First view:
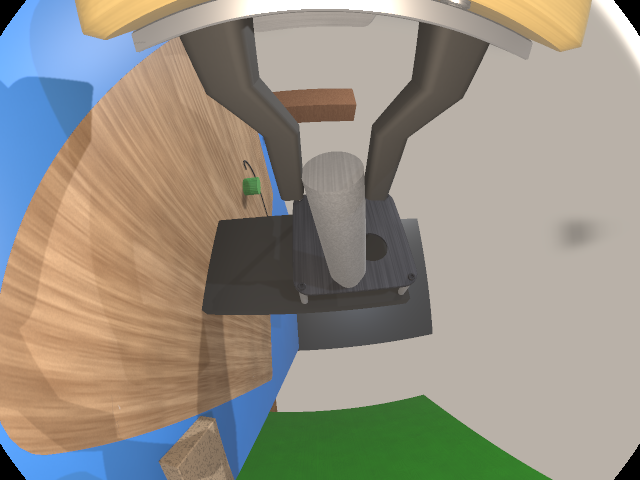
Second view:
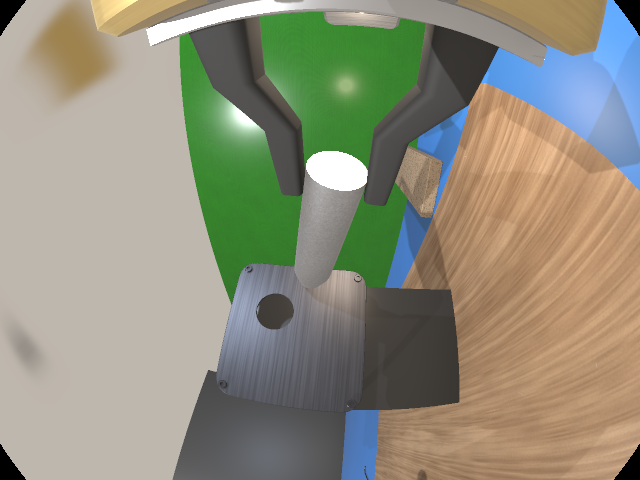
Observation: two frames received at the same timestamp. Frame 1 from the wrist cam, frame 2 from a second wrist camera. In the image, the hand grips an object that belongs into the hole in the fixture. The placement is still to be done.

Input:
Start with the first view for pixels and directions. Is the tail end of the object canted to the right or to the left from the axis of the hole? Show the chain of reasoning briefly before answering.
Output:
Leading end at (348, 277)
50 mm back along its center line: (341, 228)
If it were straight, that would be at (359, 226)
The difference has a component of 16.1 px to the left
At about 2.3 px/mm, that's 16.1 / 2.3 = 7.0 mm
Its tail end leans asin(7.0 / 50) = 8° that way, so its leading end points to the right
So: left
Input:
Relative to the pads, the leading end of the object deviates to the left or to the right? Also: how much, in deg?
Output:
9° right
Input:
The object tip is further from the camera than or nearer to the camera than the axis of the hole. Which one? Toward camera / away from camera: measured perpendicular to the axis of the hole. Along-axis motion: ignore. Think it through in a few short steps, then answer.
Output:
The first view: leading end at (348, 277), hole at (371, 246)
The second view: leading end at (310, 278), hole at (274, 311)
Let g be the gap along the axis, d the offset away from the first view's camera, and s the offset to the right in the first view
s ≈ -9.0 mm
In the first view it looks -21.9 mm out along the axis: 0.58 g + 0.82 d + 0.04 s = -21.9
In the second view it looks 6.1 mm out along the axis: 0.36 g - 0.45 d + 0.82 s = 6.1
Solving: g = 2.4 mm, d = -28.0 mm
So: nearer
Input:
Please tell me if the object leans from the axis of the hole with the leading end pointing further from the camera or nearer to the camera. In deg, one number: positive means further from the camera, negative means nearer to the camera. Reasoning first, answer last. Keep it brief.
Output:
Leading end at (348, 277)
50 mm back along its center line: (341, 228)
If it were straight, that would be at (359, 226)
The difference has a component of 5.7 px nearer to the camera
At about 1.81 px/mm, that's 5.7 / 1.81 = 3.1 mm
Its tail end leans asin(3.1 / 50) = 4° that way, so its leading end points further from the camera
So: 4
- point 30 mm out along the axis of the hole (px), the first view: (379, 217)
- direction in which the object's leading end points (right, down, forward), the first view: [0.17, 0.56, 0.81]
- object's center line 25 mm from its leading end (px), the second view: (315, 257)
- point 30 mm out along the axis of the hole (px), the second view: (263, 291)
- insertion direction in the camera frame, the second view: [0.01, 0.58, 0.82]
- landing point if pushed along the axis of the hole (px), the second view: (310, 279)
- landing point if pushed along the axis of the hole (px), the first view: (348, 278)
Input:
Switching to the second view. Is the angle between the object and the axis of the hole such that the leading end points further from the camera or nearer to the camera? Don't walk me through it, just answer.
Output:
further
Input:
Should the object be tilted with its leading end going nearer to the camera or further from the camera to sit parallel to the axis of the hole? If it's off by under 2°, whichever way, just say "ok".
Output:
nearer
